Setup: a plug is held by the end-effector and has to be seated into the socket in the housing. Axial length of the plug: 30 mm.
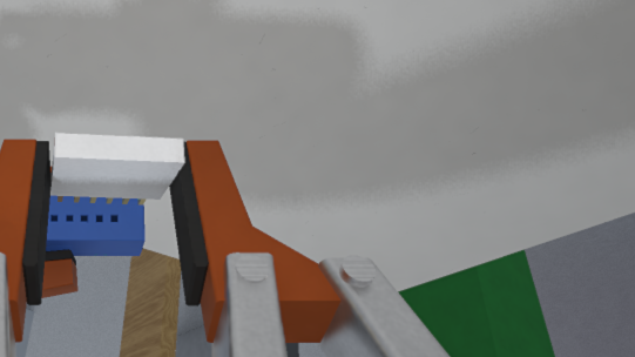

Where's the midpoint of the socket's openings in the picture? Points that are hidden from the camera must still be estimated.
(76, 218)

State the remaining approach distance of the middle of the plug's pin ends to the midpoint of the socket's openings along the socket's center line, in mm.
11.4 mm

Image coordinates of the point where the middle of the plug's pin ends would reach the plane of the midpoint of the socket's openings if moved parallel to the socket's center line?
(99, 216)

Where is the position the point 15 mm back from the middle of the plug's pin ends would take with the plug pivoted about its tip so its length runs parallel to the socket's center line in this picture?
(101, 176)

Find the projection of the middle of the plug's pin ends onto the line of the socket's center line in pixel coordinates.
(75, 202)

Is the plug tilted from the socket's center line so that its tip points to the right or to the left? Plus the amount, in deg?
5.6 deg left

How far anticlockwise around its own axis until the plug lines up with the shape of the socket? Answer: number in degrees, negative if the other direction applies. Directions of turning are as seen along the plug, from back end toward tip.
0.0

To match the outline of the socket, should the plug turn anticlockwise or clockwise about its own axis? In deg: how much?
0.0 deg

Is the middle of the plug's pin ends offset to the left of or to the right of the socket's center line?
Right

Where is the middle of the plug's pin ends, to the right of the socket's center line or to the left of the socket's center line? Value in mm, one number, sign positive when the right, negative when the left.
5.4

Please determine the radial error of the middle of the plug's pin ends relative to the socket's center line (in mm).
5.4
